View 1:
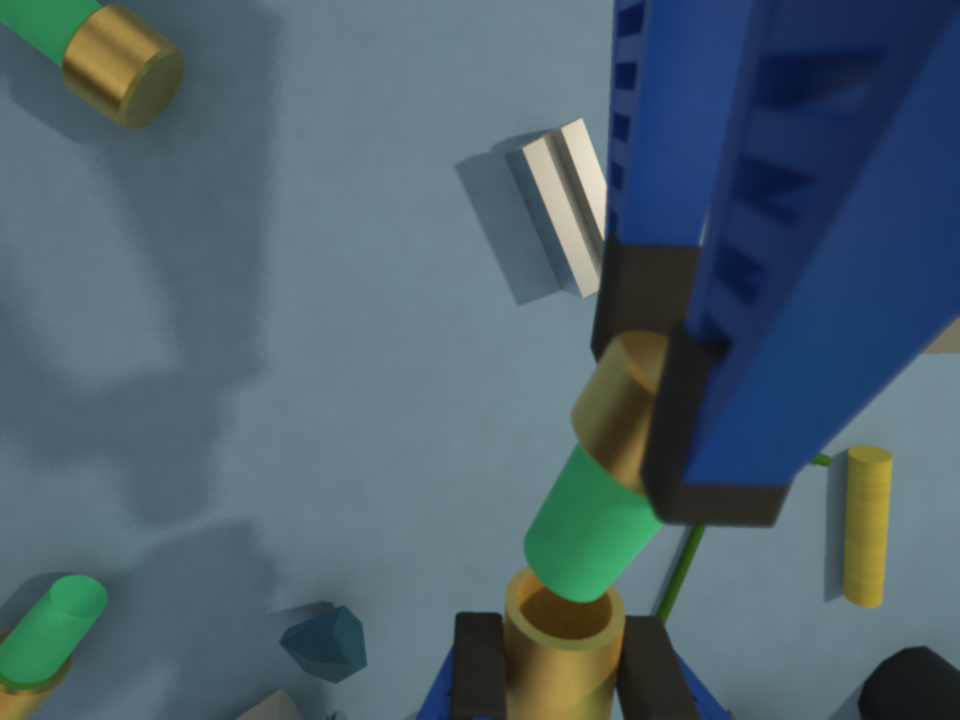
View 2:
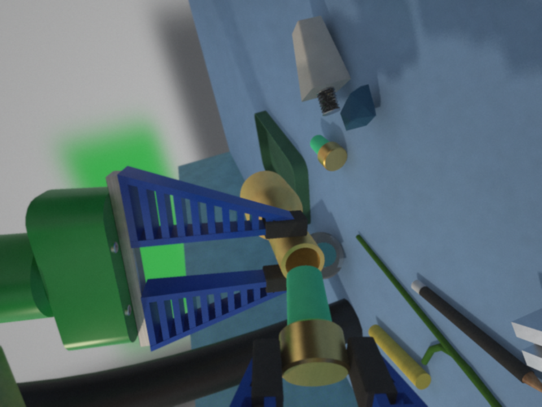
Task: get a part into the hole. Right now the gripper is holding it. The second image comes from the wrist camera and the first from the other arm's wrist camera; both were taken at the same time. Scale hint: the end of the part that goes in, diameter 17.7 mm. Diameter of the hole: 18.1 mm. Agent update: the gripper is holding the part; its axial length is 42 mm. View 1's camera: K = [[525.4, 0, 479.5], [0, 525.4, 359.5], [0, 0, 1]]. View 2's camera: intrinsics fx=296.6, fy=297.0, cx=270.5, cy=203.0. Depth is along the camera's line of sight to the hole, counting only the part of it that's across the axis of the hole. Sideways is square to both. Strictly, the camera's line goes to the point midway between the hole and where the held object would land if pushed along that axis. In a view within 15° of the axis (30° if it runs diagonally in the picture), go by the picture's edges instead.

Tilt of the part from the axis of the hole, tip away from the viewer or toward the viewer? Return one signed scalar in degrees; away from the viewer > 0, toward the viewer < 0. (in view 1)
6
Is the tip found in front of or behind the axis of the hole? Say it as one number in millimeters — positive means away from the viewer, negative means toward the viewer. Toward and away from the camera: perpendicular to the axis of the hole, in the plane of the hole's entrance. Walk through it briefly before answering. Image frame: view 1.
View 1: tip at (565, 559), hole at (564, 601)
View 2: tip at (304, 276), hole at (303, 263)
Let g be the gap along the axis, d the offset away from view 1's camera, and s the offset to the right in view 1
s ≈ -0.5 mm
In view 1 it looks 6.7 mm out along the axis: 0.73 g + 0.68 d = 6.7
In view 2 it looks -2.4 mm across the axis (right is positive): 0.78 d - 0.63 s = -2.4
Solving: g = 12.4 mm, d = -3.5 mm
Answer: -3.5
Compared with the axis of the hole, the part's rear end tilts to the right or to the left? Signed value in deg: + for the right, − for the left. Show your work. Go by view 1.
Tip at (565, 559)
20 mm back along its center line: (620, 481)
If it were straight, that would be at (574, 460)
The difference has a component of 47.5 px to the right
At about 6.3 px/mm, that's 47.5 / 6.3 = 7.5 mm
Its rear end leans asin(7.5 / 20) = 22° that way, so its tip points to the left
Answer: 22
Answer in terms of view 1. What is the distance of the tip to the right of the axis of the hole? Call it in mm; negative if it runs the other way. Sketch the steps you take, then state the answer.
Tip at (565, 559), hole at (564, 601)
Gap along the axis ≈ 12.4 mm
Pushed straight in, it lands at (560, 614)
Its miss has a component of 2.7 px to the left
Scale that way ≈ 5.41 px/mm
Offset = 2.7 / 5.41 = 0.5 mm
Answer: -0.5
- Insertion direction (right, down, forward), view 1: [-0.02, 0.95, 0.33]
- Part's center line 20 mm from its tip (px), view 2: (308, 317)
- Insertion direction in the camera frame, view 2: [-0.20, -0.35, 0.92]
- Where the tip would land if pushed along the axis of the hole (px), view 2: (296, 262)
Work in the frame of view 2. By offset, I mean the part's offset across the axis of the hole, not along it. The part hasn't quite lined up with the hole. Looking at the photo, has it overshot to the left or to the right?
It has overshot to the left.
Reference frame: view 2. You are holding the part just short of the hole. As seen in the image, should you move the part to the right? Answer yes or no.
Yes
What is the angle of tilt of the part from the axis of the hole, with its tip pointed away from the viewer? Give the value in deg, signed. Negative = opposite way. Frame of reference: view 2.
-14
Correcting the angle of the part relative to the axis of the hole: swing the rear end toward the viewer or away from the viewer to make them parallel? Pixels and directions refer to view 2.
Toward
